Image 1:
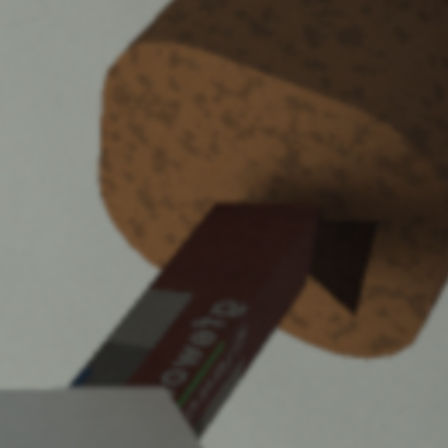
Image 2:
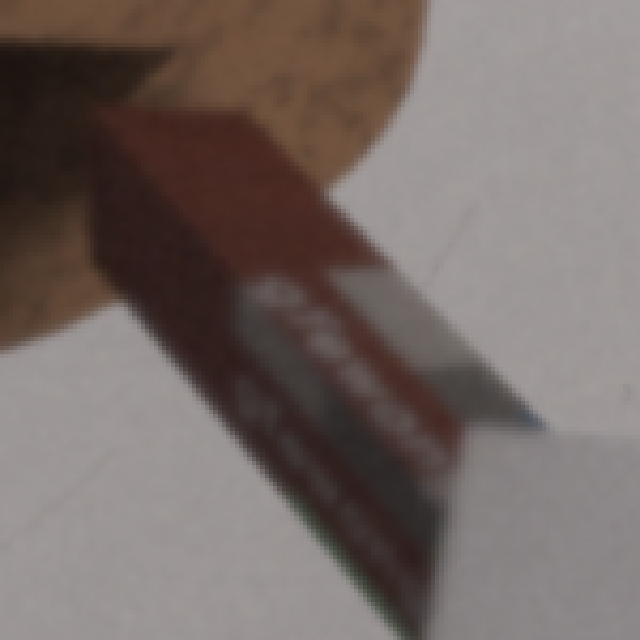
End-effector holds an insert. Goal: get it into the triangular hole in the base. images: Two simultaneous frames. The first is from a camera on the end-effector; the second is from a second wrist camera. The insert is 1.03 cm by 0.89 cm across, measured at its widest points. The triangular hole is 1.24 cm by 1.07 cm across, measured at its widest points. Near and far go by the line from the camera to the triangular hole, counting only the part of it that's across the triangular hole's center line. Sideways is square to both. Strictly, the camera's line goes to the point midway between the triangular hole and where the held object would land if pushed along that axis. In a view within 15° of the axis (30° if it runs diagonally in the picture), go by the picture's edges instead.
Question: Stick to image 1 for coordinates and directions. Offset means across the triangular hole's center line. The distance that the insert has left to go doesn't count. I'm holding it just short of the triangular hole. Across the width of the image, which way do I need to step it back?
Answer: To the right.
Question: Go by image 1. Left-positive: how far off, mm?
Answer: 4.0 mm
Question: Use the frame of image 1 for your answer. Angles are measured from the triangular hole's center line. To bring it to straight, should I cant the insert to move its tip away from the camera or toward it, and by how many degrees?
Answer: Tip away from the camera, 2°
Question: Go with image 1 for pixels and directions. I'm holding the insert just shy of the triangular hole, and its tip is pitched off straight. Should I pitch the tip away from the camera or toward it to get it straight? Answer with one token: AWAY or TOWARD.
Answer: AWAY
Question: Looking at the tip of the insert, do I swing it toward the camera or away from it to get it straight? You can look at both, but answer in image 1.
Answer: Away
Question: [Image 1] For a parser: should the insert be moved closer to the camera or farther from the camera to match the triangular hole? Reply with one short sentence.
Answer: It should be moved farther from the camera.
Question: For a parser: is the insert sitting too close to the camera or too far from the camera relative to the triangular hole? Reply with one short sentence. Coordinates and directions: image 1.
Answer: It is too close to the camera.
